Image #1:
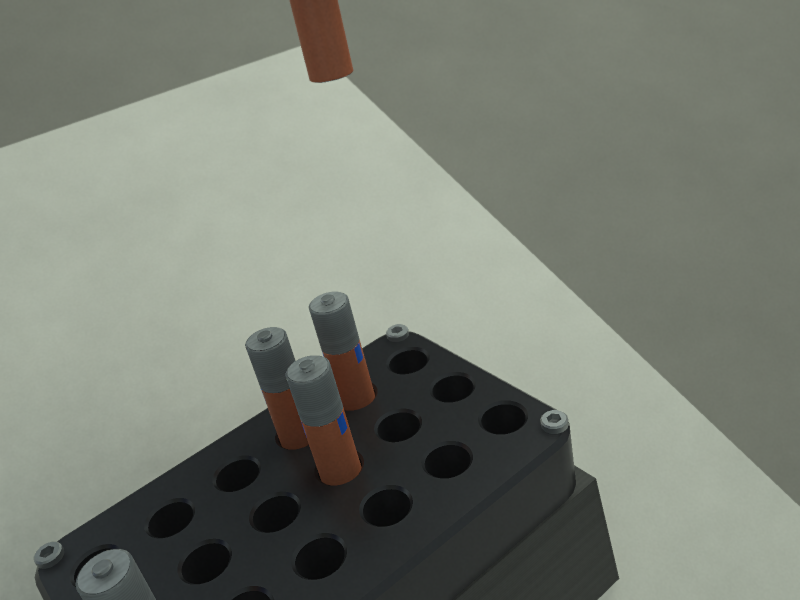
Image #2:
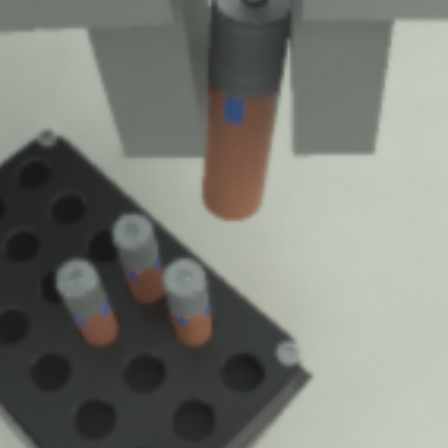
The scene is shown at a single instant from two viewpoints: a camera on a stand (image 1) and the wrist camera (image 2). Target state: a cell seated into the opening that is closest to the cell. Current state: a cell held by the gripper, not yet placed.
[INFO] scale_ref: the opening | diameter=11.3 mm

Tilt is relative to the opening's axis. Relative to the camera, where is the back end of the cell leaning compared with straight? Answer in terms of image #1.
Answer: Away from the camera
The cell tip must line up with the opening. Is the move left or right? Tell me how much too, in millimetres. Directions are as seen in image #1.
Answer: right, 1.9 mm
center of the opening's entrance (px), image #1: (407, 360)
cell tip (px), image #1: (331, 76)
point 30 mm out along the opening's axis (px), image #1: (386, 272)
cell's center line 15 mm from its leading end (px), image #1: (316, 10)
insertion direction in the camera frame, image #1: [0.19, 0.83, 0.52]
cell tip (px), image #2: (232, 196)
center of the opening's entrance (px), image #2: (242, 370)
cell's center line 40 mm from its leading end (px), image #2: (251, 23)
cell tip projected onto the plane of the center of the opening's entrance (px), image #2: (239, 364)
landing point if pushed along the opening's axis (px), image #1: (401, 362)
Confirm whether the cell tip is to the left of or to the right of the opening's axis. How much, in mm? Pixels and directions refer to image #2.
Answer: left, 0.6 mm
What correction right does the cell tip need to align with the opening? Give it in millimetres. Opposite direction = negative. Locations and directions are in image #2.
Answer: 0.6
